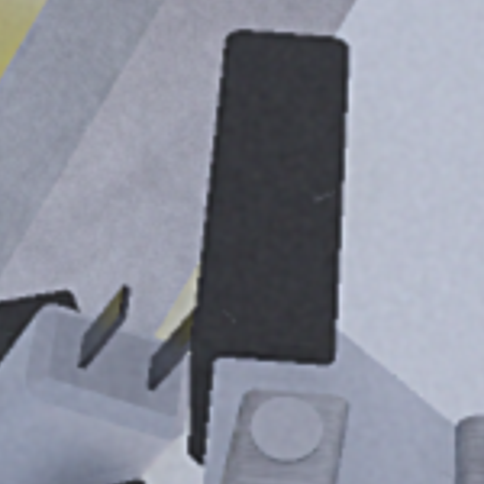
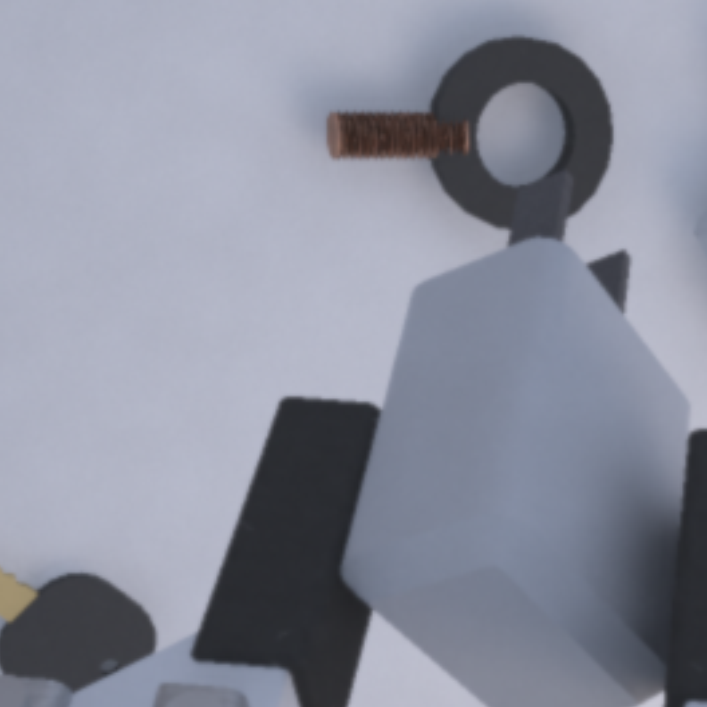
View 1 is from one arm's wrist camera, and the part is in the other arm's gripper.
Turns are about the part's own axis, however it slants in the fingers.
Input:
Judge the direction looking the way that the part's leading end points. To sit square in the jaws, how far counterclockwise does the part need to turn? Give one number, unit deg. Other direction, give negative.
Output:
-30.7
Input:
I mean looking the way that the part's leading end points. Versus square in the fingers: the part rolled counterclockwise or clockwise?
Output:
counterclockwise
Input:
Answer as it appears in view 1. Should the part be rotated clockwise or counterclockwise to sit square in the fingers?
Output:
counterclockwise
